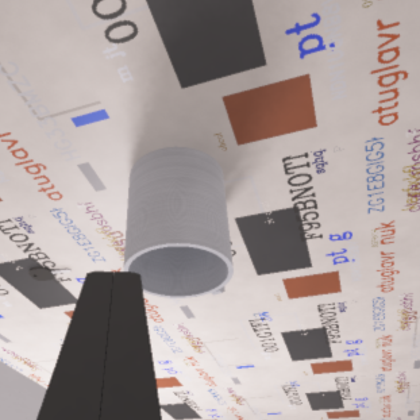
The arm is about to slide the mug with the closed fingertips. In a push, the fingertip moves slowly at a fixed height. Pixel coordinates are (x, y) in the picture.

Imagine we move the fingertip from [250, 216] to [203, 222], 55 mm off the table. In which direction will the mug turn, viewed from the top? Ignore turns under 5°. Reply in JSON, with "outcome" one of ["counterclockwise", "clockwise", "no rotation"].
{"outcome": "counterclockwise"}
